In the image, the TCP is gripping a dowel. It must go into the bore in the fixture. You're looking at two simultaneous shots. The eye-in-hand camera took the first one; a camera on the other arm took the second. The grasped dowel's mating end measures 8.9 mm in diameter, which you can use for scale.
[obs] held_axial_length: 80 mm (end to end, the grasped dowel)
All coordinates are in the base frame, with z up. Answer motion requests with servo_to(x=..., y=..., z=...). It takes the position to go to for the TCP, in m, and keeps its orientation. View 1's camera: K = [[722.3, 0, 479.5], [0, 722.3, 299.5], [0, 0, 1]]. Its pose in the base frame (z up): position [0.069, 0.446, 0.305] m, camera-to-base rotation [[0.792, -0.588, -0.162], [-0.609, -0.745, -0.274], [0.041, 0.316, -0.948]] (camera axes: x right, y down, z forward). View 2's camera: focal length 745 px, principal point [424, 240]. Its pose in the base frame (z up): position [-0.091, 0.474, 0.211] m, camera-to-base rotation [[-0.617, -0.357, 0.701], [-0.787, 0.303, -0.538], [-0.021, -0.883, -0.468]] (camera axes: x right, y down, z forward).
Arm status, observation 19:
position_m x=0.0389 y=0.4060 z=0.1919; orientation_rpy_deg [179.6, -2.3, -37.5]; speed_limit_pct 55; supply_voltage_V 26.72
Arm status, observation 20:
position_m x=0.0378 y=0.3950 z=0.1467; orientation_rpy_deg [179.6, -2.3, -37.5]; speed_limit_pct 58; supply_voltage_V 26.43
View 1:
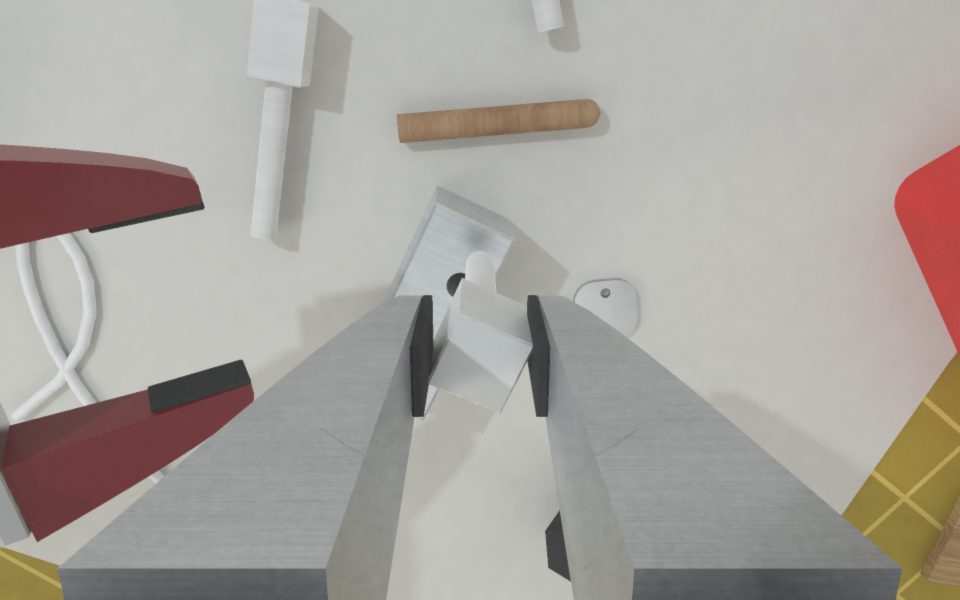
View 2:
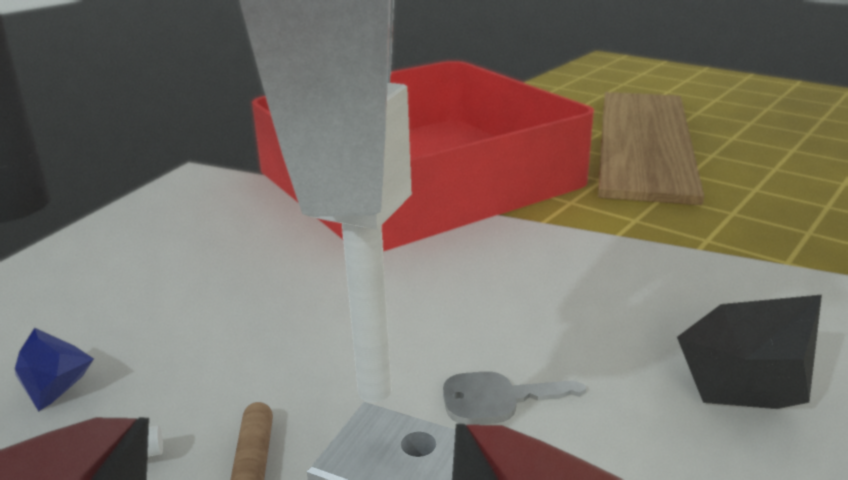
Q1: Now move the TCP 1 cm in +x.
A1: servo_to(x=0.0478, y=0.3950, z=0.1467)

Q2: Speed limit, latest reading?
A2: 58%

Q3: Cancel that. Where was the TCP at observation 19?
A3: x=0.0389 y=0.4060 z=0.1919

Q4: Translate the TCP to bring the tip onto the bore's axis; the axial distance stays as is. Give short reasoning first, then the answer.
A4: Now at x=0.0378 y=0.3950 z=0.1467
Move by x=-0.0116 y=-0.0049 z=0.0000
x: 0.0378 - 0.0116 = 0.0262
y: 0.3950 - 0.0049 = 0.3901
z: 0.1467 + 0.0000 = 0.1467
Answer: servo_to(x=0.0262, y=0.3901, z=0.1467)
